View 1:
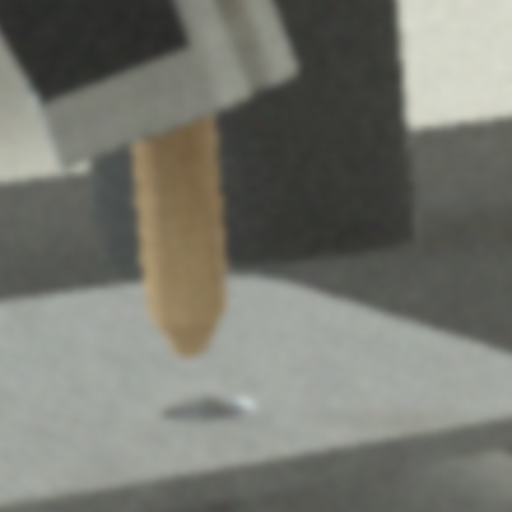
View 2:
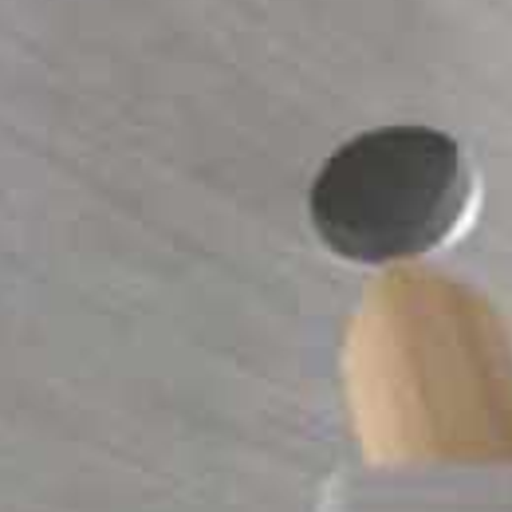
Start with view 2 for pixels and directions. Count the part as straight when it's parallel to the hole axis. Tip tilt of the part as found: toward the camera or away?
As found, the tip is tilted 5.6° toward the camera.

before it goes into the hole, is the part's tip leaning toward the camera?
yes

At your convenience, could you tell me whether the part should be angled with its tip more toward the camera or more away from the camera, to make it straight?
Away

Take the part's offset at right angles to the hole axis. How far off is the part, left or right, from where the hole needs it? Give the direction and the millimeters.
1.3 mm left
